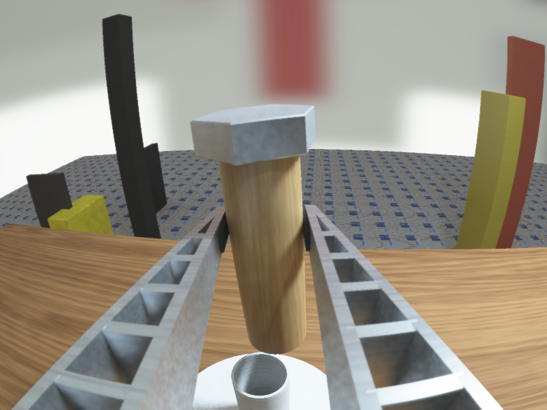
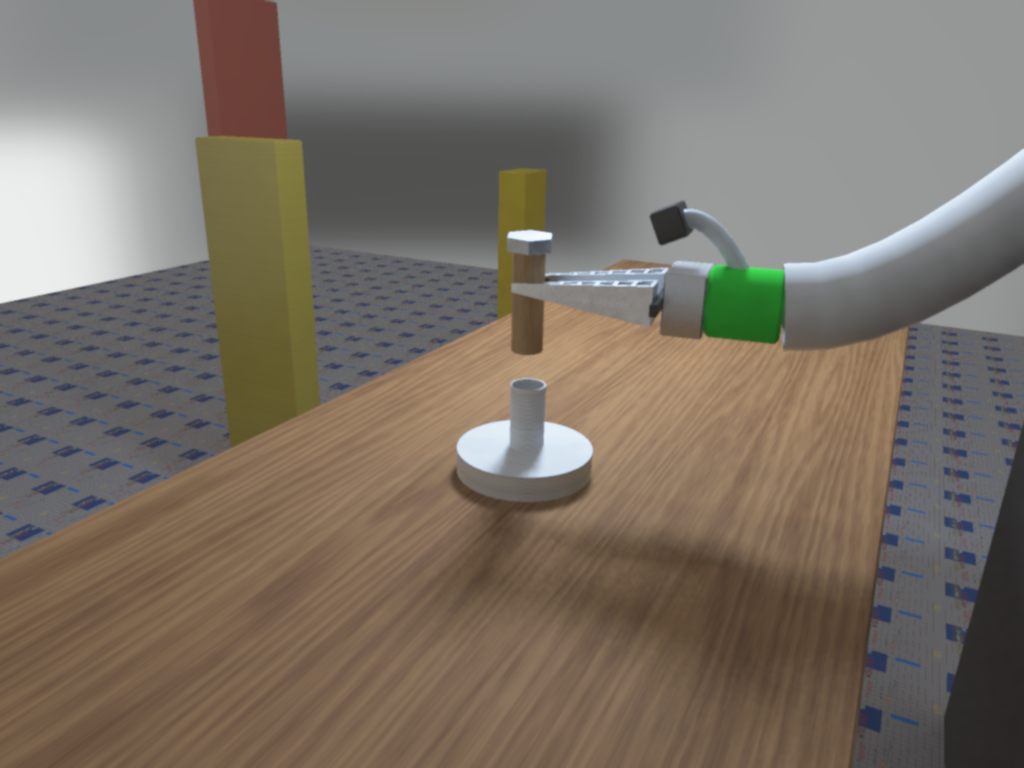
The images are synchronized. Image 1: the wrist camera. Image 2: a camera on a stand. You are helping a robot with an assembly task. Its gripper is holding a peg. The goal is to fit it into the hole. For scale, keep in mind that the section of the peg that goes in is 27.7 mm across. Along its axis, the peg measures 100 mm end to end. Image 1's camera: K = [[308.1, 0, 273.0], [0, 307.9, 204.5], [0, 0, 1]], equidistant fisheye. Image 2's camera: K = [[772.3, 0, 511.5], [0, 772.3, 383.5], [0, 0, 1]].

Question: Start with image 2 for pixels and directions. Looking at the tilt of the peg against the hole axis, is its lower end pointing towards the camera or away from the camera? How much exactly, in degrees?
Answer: Away, 3°
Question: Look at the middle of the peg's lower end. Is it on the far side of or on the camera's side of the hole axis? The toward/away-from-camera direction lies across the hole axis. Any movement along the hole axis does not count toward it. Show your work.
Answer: Image 2: lower end at (526, 349), hole at (528, 384)
Image 1: lower end at (276, 332), hole at (260, 373)
Let g be the gap along the axis, d the offset away from image 2's camera, and s the offset to the right in image 2
s ≈ -2.0 mm
In image 2 it looks 30.2 mm out along the axis: 0.94 g + 0.35 d = 30.2
In image 1 it looks 10.1 mm across the axis (right is positive): 0.98 d + 0.18 s = 10.1
Solving: g = 28.2 mm, d = 10.7 mm
Answer: Far side
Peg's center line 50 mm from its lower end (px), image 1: (267, 244)
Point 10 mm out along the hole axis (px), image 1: (259, 363)
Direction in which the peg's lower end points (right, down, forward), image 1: [0.08, 0.91, 0.41]
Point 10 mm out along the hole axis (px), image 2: (528, 373)
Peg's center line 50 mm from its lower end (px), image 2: (528, 294)
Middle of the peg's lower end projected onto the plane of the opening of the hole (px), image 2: (526, 380)
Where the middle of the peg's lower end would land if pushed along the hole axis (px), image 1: (278, 366)
